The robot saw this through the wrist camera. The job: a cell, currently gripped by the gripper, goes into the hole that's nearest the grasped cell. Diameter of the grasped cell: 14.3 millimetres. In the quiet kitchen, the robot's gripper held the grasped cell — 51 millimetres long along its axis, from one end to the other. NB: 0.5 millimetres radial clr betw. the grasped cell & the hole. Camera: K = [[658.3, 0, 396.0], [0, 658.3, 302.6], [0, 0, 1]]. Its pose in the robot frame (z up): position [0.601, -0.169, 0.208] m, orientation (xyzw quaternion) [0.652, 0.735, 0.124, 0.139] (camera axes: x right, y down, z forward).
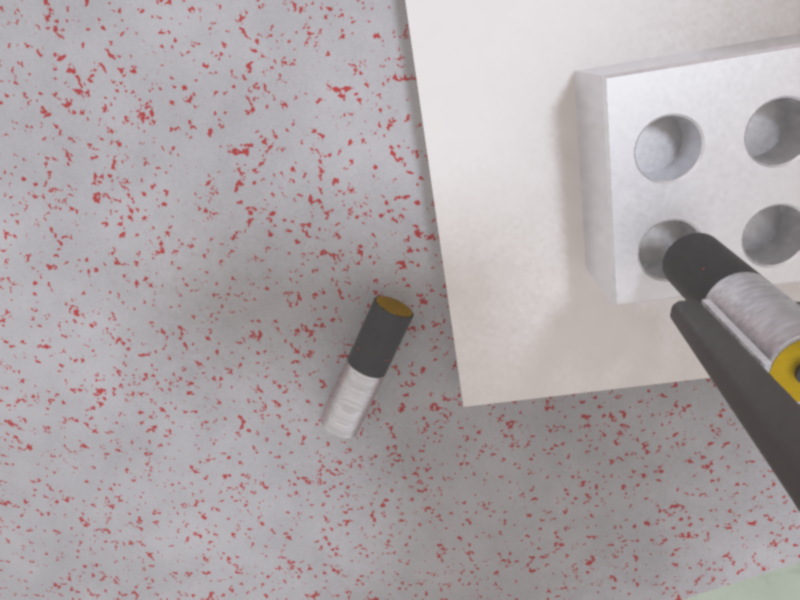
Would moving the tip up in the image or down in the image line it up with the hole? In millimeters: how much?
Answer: 0 mm

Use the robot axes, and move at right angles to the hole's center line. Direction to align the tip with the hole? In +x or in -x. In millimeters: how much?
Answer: 0 mm

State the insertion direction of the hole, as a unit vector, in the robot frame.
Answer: [0.00, 0.00, -1.00]

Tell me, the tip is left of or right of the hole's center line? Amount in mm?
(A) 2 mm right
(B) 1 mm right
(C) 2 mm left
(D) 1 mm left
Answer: A

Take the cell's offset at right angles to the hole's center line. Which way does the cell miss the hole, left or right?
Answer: right

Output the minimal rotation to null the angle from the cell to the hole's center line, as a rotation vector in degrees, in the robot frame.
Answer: [2, -4, 0]

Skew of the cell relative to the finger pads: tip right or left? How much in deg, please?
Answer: 0°

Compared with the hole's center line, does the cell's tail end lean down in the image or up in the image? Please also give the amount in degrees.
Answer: 4° down
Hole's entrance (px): (670, 250)
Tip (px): (692, 260)
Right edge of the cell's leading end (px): (722, 260)
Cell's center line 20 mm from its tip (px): (729, 295)
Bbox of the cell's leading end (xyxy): [662, 232, 723, 287]
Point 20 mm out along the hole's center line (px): (701, 276)
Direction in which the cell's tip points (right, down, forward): [0.01, -0.43, 0.90]
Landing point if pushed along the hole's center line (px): (679, 250)
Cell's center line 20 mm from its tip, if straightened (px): (728, 289)
